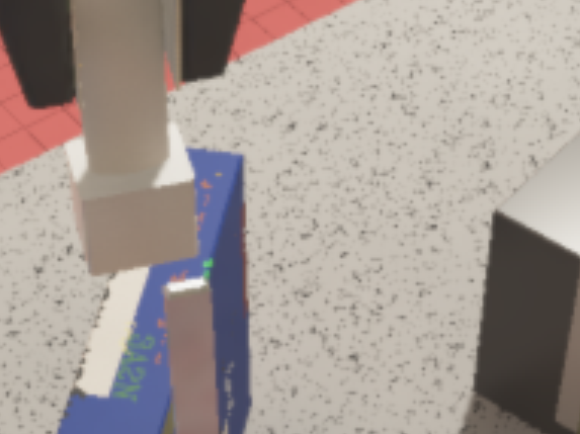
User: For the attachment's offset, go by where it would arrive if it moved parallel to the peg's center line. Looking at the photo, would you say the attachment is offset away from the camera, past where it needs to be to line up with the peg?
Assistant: Yes

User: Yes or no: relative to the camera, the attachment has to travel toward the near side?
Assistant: Yes

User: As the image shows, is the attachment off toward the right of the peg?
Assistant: No

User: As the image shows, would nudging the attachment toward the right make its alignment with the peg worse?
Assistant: No
